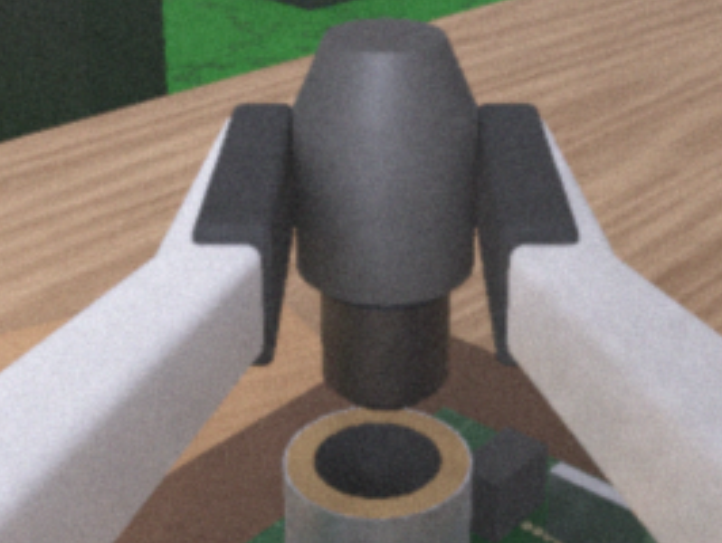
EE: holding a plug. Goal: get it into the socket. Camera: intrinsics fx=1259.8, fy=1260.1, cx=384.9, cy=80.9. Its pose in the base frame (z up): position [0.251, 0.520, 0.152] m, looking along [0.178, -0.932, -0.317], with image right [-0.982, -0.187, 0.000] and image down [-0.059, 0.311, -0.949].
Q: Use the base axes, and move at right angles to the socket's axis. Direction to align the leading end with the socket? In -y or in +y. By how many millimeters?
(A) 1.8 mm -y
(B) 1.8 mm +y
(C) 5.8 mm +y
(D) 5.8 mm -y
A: B
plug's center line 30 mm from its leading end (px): (385, 107)
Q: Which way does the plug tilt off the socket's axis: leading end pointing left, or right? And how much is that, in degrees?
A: 0°
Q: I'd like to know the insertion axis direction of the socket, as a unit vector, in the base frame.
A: [0.00, 0.00, -1.00]
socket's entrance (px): (377, 459)
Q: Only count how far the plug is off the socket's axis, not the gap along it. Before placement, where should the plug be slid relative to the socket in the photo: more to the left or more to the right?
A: It should be slid more to the left.
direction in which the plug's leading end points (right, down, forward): [0.00, 0.95, 0.32]
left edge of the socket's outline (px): (313, 459)
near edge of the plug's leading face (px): (385, 411)
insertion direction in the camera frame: [0.00, 0.95, 0.32]
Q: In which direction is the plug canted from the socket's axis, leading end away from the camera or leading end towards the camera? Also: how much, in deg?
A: 0°
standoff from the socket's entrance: 7.4 mm
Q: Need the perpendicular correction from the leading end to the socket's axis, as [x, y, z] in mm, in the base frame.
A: [0.5, 1.8, 0.0]
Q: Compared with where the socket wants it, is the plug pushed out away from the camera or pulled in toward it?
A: Pushed out
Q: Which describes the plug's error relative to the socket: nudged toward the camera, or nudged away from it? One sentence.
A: It's nudged away from the camera.
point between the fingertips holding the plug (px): (385, 160)
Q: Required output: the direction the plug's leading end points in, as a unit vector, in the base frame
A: [0.00, 0.00, -1.00]
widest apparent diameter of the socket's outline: 129 px
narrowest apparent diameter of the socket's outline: 77 px
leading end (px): (385, 386)
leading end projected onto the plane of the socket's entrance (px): (385, 449)
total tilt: 0°
